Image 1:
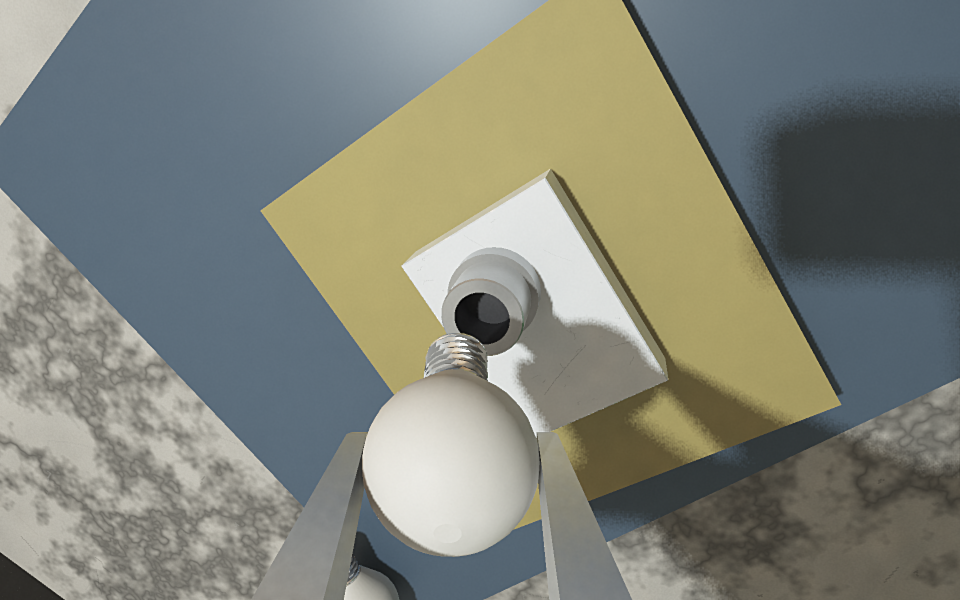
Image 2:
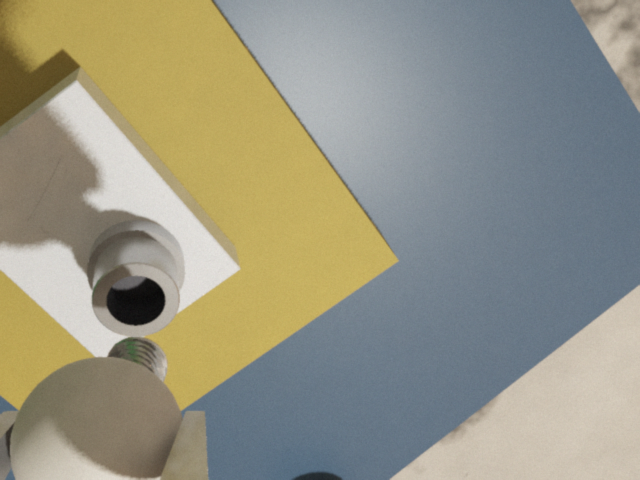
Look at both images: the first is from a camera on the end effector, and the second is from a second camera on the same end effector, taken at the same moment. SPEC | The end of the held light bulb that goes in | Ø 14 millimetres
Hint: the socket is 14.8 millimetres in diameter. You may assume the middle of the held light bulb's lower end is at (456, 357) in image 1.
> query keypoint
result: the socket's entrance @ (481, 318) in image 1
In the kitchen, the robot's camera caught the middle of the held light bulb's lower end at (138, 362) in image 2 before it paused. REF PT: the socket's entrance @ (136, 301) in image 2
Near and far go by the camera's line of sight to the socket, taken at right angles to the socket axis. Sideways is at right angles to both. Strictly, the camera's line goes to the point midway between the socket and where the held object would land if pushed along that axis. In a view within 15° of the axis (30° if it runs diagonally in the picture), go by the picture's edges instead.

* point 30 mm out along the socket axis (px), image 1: (454, 373)
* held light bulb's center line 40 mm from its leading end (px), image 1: (449, 495)
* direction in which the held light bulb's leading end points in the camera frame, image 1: [0.00, -0.50, 0.87]
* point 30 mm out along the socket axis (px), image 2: (135, 369)
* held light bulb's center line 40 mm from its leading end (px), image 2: (88, 465)
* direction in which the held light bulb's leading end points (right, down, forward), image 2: [0.00, -0.31, 0.95]
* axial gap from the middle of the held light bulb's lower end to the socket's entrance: 25.3 mm
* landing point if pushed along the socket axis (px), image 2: (139, 305)
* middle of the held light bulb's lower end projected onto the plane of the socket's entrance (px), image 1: (479, 313)
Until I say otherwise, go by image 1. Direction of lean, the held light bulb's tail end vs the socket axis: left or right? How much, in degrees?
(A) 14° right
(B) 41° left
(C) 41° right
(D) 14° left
A
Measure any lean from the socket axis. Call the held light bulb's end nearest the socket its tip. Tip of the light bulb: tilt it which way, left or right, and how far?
14° to the right
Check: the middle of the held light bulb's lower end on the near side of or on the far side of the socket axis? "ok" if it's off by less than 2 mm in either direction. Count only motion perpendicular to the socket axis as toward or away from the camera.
ok
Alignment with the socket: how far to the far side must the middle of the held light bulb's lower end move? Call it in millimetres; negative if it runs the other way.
1.1
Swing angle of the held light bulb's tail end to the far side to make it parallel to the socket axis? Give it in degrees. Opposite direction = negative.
-3
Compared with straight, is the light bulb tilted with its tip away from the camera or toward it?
It's tilted with its tip toward the camera.
